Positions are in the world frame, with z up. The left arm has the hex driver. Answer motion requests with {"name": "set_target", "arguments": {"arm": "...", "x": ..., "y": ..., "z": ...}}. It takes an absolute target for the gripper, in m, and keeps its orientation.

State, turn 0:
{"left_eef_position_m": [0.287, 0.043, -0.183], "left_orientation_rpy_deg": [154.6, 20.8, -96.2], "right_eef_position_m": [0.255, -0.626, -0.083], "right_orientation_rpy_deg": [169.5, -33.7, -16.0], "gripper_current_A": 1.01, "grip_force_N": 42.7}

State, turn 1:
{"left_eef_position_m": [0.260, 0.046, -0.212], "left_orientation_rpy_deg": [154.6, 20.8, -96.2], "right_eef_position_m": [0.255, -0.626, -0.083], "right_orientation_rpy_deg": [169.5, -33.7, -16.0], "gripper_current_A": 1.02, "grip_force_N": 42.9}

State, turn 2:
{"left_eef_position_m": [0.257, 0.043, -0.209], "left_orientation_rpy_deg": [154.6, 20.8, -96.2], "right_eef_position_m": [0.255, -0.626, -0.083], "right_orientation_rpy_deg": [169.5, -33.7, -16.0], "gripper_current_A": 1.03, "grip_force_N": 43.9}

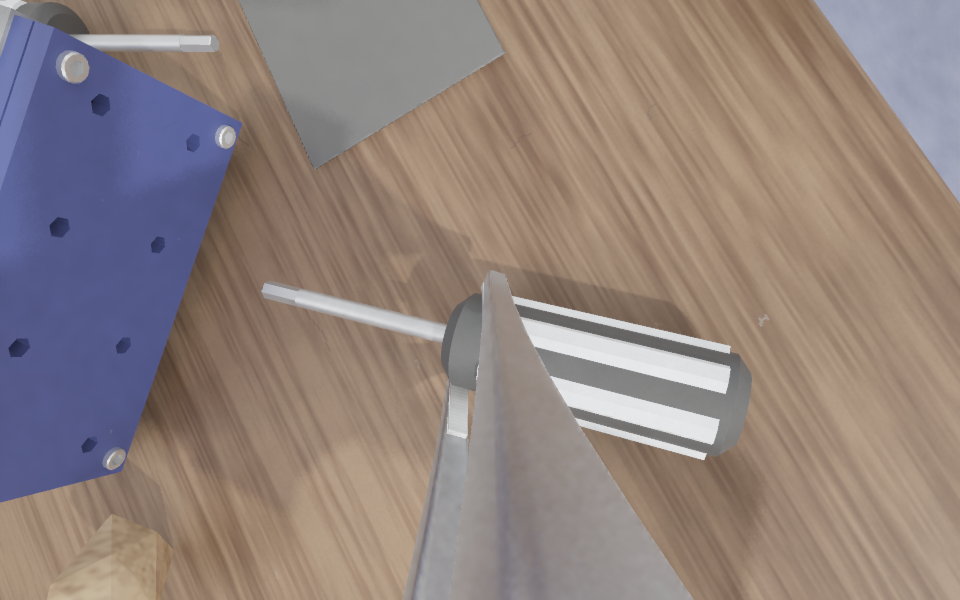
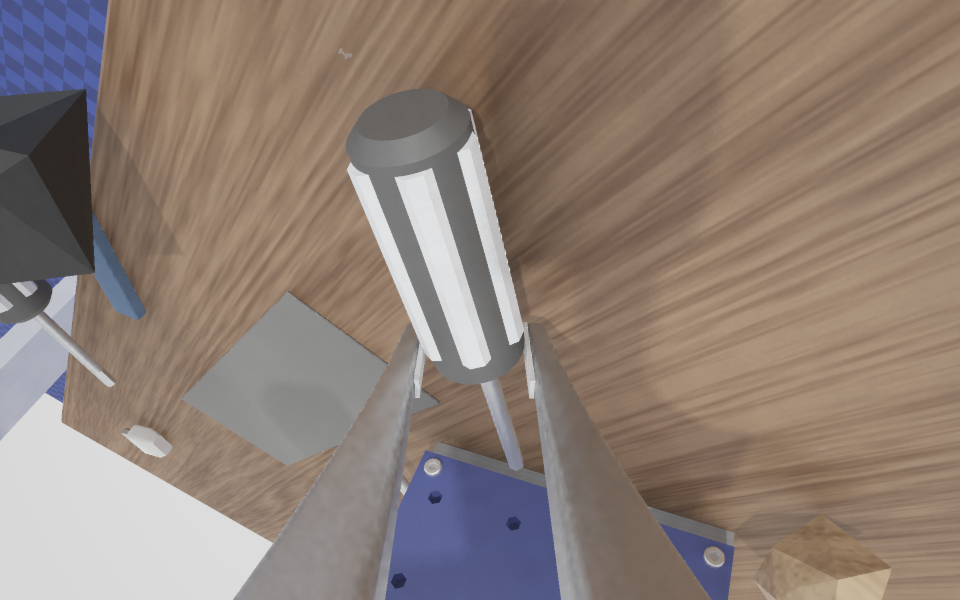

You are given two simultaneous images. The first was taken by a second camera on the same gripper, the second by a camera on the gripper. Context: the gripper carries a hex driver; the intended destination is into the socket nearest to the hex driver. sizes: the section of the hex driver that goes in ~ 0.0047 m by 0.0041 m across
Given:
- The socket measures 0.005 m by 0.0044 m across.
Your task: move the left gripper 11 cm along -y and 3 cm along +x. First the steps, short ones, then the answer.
Now at [0.257, 0.043, -0.209]
Move by [0.030, -0.110, 0.000]
x: 0.257 + 0.030 = 0.287
y: 0.043 - 0.110 = -0.067
z: -0.209 + 0.000 = -0.209
So: {"name": "set_target", "arguments": {"arm": "left", "x": 0.287, "y": -0.067, "z": -0.209}}
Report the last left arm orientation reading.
[154.6, 20.8, -96.2]
